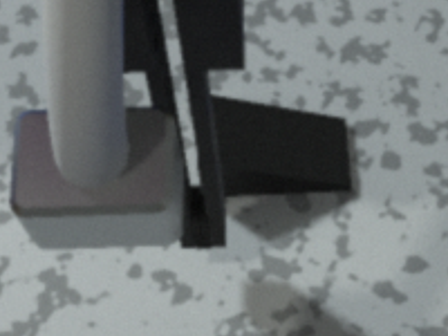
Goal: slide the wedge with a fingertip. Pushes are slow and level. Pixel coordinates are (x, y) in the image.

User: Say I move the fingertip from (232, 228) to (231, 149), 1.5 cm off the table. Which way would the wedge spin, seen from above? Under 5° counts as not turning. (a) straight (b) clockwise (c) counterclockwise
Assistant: b
